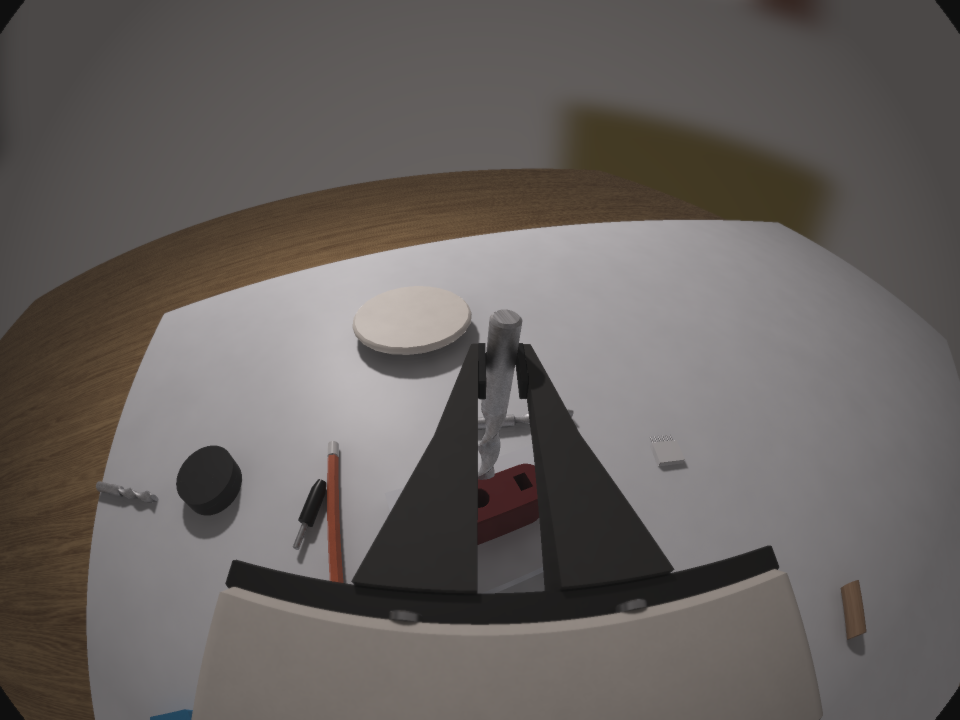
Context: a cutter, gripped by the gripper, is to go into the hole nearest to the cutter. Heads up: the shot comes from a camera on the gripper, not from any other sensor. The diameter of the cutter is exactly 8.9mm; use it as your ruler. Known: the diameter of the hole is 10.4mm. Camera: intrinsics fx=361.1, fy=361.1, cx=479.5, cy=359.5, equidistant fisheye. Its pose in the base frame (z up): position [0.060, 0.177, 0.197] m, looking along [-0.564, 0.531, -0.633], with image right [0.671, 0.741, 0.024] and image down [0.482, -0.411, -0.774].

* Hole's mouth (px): (478,498)
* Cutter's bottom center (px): (484,475)
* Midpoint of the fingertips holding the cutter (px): (500,350)
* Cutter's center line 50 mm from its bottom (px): (496,393)
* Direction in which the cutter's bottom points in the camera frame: [-0.06, 0.76, 0.65]
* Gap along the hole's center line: 25.1 mm
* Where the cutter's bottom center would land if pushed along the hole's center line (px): (482,503)

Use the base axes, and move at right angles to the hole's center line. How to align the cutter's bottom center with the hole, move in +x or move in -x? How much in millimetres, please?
-x, 3.3 mm

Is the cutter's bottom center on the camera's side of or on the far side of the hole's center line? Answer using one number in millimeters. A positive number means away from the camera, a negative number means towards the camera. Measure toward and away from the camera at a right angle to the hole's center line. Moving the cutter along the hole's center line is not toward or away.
-2.7

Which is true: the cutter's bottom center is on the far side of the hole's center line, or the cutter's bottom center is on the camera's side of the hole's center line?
Camera's side

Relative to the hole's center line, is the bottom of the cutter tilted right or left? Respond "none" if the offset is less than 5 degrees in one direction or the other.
none

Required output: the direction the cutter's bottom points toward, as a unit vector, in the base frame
[-0.04, -0.02, -1.00]

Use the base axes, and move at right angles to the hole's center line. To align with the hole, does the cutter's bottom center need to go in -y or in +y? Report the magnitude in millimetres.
+y, 0.5 mm

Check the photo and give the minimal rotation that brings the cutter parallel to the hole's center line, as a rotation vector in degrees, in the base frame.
[1, -2, 0]

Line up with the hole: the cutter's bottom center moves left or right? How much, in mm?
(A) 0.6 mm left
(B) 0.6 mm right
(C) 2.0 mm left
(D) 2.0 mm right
C

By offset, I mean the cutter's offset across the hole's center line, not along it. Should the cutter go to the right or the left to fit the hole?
It should go to the left.
